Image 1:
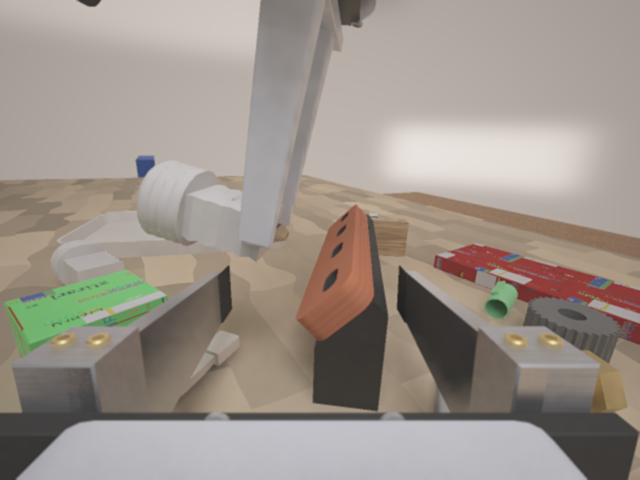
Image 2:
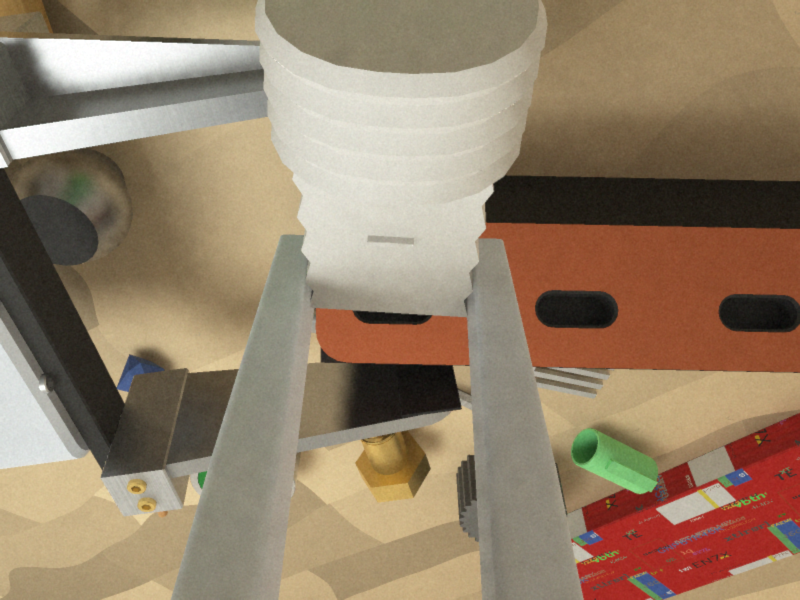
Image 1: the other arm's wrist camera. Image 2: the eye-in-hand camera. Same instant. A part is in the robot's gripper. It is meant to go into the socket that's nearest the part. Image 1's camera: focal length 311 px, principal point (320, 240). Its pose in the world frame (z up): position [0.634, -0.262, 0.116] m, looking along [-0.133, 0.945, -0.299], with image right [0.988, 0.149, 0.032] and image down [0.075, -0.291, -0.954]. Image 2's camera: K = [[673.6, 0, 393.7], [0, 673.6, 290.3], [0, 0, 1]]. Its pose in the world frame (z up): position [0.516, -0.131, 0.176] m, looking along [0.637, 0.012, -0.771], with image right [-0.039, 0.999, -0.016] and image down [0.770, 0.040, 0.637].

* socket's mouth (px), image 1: (330, 279)
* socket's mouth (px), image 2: (393, 305)
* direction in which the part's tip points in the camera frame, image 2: [-0.03, 0.60, 0.80]
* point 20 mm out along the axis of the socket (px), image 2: (392, 297)
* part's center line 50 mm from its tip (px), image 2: (399, 72)
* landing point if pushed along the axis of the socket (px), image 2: (391, 304)
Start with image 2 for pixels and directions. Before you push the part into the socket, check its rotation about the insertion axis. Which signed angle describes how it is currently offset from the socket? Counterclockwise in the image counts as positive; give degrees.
-2°
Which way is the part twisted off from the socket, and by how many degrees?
Clockwise, 2°
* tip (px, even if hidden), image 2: (390, 292)
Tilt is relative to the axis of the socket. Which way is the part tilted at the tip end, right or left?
Left
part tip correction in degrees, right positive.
2
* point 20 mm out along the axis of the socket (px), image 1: (300, 249)
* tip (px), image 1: (286, 236)
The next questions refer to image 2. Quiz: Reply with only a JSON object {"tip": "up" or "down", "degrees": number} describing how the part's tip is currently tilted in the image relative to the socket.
{"tip": "down", "degrees": 31}
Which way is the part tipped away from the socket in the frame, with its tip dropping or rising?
dropping
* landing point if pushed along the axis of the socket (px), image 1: (330, 280)
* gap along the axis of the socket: 28.8 mm
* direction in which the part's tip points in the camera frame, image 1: [0.95, 0.30, -0.05]
